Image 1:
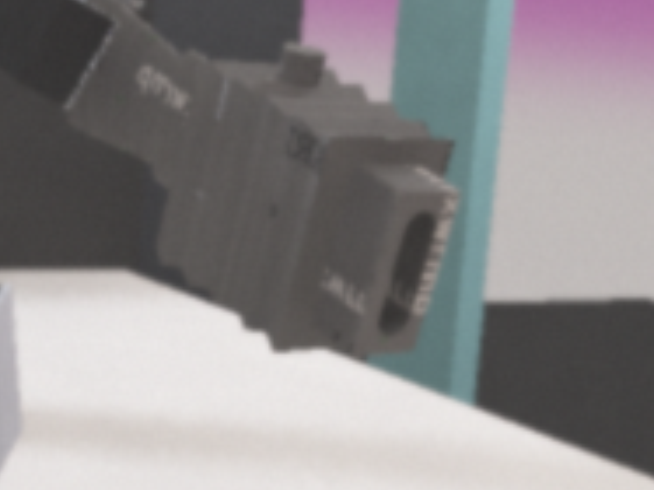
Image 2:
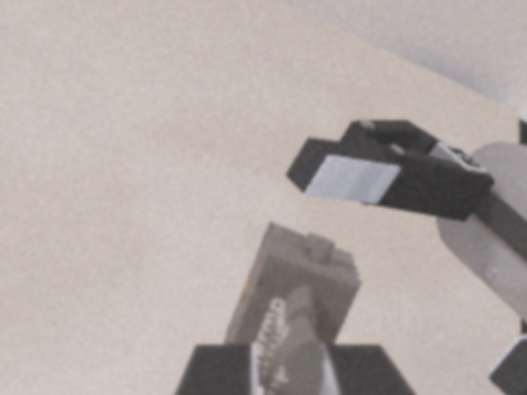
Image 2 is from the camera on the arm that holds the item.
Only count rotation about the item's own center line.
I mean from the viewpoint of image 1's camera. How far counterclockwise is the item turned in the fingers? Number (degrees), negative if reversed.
21

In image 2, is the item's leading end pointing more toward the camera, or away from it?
away
